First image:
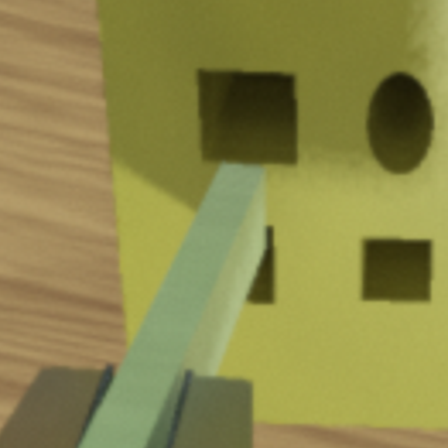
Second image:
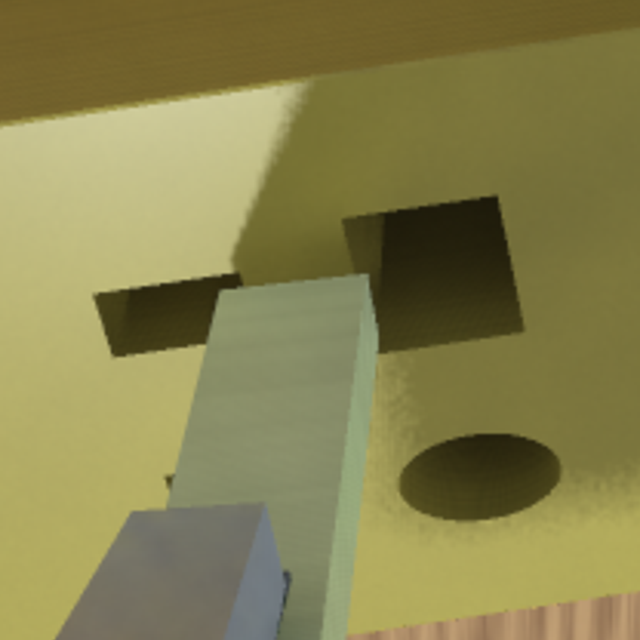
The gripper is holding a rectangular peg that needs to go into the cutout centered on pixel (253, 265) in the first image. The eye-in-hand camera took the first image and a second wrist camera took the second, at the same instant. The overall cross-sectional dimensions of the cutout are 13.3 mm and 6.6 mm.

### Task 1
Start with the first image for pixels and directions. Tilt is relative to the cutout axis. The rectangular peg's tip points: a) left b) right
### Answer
b
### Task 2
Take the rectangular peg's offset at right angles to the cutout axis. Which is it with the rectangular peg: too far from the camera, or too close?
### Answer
Too close to the camera, 11.2 mm.
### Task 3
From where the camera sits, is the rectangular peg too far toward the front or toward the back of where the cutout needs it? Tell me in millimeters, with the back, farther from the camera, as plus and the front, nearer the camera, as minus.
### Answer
-11.2 mm
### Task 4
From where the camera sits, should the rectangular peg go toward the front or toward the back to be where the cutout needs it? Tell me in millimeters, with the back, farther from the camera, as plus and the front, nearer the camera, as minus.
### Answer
+11.2 mm
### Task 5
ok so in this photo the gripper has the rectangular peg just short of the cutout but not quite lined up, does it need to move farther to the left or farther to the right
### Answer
farther to the right
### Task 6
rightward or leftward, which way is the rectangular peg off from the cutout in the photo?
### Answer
leftward
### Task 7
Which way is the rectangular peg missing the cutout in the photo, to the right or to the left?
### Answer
It's missing it to the left.
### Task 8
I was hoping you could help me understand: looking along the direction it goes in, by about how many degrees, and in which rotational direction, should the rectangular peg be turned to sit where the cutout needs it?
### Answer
2° counterclockwise
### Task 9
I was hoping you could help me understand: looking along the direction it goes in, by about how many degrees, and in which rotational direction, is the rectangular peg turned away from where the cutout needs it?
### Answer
2° clockwise
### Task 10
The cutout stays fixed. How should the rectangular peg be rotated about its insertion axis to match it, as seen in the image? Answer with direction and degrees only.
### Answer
counterclockwise 2 degrees
